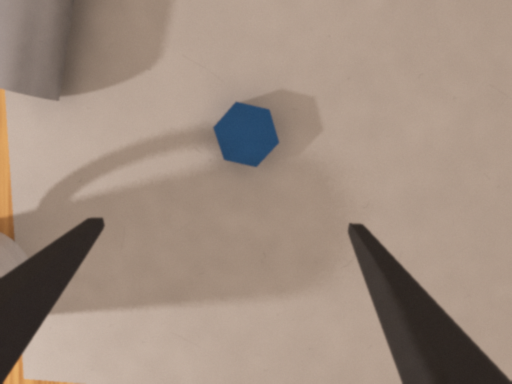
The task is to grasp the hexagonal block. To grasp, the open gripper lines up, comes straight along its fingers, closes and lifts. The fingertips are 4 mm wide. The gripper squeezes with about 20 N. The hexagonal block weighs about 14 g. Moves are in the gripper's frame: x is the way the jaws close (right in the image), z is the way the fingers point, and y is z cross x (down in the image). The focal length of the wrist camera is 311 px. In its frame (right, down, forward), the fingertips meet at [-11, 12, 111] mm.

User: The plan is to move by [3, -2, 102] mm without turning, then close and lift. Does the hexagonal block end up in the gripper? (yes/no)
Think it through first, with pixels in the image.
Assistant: Open fingertips: [179, 135] and [313, 138]
Their height above the table: 8 mm
Way in: clear.
The fingers overlap it by 5 mm from their tips.
Width at the pads: 40 mm
Once gripped, the pads press on it about 10° from head-on.
Weight: about 14 g
Center of mass: [246, 134]
The pads can hold that.
Answer: yes

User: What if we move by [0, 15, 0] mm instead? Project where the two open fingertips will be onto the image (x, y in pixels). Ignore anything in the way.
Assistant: [111, 256] and [342, 261]

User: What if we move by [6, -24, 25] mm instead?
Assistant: [134, 136] and [355, 141]
